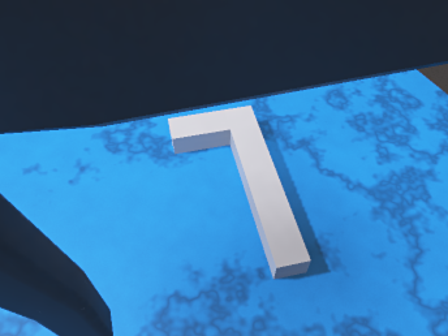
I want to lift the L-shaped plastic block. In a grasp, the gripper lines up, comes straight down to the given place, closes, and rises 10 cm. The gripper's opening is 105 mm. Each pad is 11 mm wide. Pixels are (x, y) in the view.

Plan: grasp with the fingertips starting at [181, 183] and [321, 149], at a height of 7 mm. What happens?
It's held firmly, and lifts cleanly.
